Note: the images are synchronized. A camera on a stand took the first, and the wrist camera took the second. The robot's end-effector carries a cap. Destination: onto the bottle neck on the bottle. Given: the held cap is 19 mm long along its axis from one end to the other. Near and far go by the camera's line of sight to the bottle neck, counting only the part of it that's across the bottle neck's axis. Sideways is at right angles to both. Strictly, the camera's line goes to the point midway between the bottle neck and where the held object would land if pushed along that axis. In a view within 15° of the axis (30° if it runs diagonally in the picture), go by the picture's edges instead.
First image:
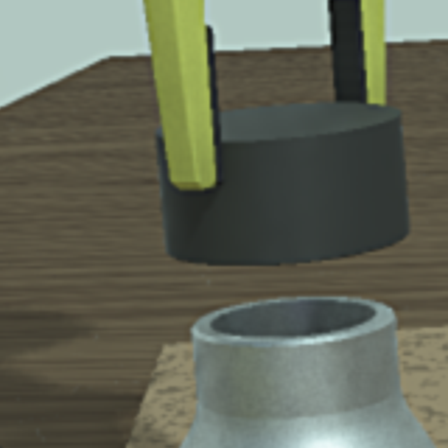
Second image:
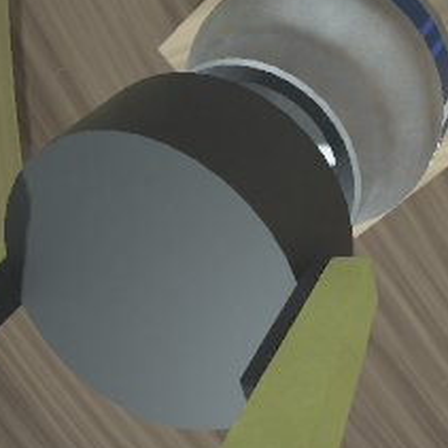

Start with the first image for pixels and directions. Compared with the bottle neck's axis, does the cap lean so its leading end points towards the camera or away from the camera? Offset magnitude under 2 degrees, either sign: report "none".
none
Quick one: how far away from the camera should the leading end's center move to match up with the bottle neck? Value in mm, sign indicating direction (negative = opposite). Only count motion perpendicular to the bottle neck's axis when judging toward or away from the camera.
+1
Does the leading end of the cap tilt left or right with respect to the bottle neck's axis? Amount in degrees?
0 degrees
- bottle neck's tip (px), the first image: (292, 318)
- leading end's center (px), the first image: (287, 241)
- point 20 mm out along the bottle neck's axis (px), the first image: (283, 194)
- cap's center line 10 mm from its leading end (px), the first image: (282, 179)
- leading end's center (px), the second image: (210, 216)
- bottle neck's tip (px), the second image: (248, 171)
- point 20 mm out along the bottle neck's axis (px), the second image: (189, 239)
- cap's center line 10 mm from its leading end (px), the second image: (178, 253)
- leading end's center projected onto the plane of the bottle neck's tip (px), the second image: (246, 174)
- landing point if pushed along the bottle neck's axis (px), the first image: (293, 319)
